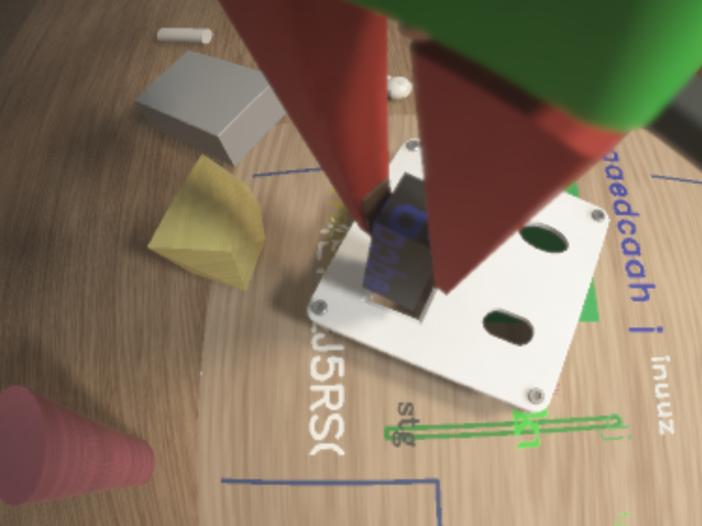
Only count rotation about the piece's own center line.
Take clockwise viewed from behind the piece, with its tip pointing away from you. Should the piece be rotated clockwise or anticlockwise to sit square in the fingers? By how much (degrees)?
Clockwise, 18.8 degrees

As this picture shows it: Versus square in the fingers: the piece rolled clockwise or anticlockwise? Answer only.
Anticlockwise
